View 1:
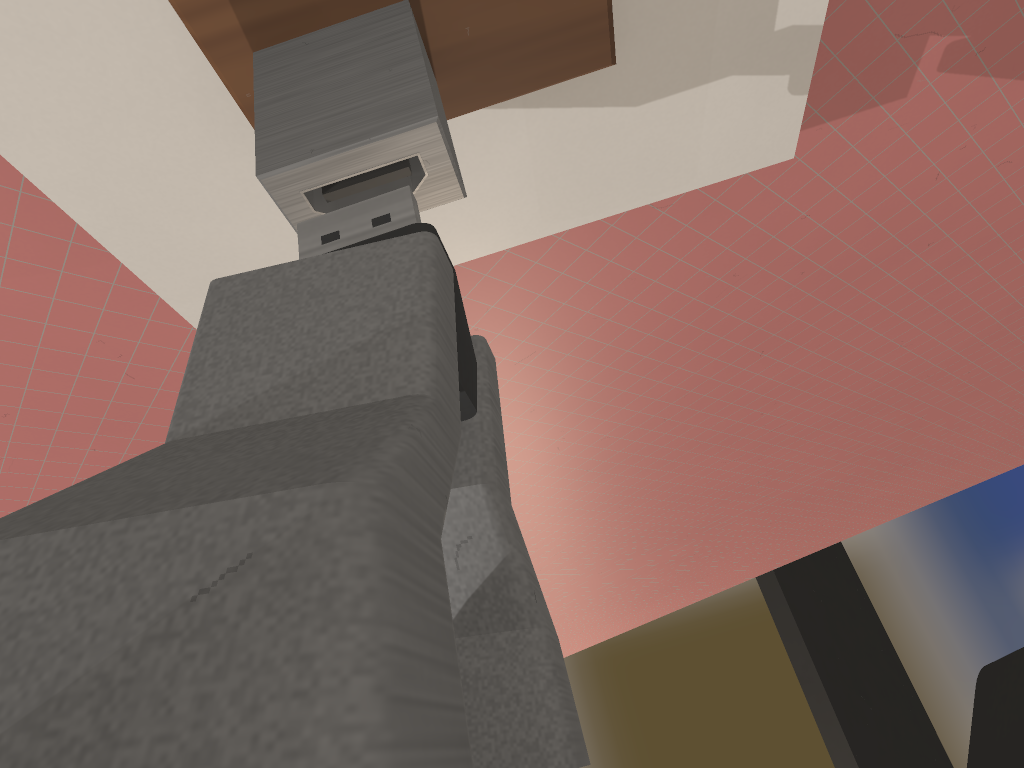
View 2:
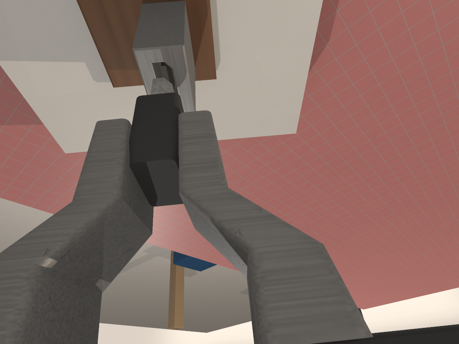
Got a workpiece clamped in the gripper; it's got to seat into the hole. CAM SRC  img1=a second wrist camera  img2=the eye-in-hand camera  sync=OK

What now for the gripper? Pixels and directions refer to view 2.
Shift the workpiece 1 mm closer to the camera. Then push it straight in.
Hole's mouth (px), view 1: (368, 189)
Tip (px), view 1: (360, 216)
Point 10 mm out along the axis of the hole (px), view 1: (377, 248)
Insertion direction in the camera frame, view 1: [-0.22, -0.83, 0.51]
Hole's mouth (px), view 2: (167, 85)
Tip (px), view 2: (167, 99)
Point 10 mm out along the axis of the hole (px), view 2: (165, 109)
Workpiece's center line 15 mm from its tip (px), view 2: (165, 139)
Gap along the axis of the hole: 4 mm
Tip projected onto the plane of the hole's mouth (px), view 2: (168, 90)
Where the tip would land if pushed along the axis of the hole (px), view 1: (357, 193)
